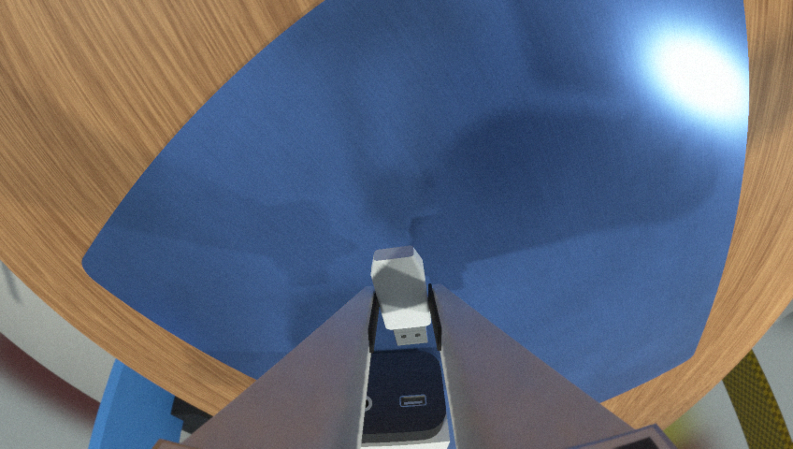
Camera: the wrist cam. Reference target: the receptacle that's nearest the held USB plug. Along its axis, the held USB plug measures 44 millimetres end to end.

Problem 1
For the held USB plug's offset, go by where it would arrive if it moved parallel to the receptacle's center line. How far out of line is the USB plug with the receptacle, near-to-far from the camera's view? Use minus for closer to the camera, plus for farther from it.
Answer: +3 mm
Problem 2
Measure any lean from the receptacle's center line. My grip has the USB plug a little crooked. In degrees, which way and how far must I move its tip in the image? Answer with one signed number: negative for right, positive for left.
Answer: 7°
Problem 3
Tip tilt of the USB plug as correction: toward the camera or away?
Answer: As correction, the tip should be tilted 7° away from the camera.
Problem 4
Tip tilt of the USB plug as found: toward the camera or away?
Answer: As found, the tip is tilted 7° toward the camera.
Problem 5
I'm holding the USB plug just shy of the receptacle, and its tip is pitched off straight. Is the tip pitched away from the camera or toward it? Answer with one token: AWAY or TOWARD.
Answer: TOWARD
